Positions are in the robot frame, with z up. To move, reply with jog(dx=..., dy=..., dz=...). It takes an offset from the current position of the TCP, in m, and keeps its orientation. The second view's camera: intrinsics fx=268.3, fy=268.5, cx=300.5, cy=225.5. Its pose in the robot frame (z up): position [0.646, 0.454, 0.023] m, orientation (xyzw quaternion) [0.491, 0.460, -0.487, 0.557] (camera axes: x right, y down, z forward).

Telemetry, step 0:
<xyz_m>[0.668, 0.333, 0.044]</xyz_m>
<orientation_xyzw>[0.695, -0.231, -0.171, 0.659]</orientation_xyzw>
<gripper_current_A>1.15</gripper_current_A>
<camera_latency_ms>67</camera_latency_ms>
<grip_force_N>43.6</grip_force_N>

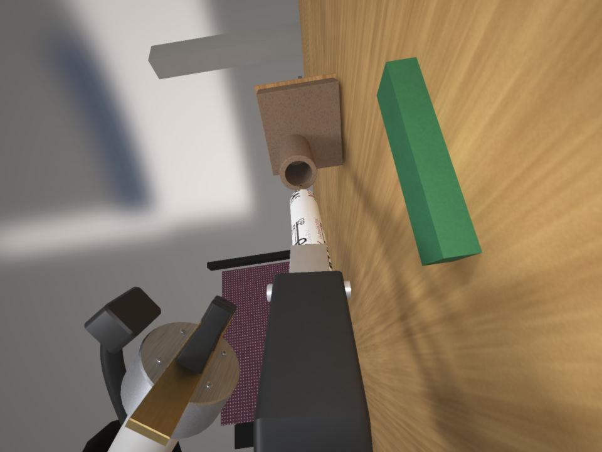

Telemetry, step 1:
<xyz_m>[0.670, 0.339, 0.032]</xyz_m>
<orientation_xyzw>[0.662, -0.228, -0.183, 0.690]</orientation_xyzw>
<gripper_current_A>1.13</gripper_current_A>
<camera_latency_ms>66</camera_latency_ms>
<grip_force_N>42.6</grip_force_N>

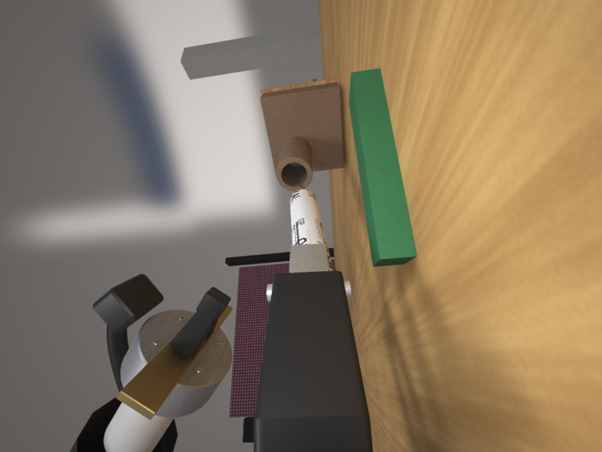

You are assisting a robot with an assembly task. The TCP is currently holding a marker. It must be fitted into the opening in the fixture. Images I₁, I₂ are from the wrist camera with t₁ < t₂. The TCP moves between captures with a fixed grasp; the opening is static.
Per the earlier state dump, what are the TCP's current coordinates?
[0.670, 0.339, 0.032]

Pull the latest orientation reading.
[0.662, -0.228, -0.183, 0.690]

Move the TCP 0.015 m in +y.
jog(dx=0.000, dy=0.015, dz=0.000)
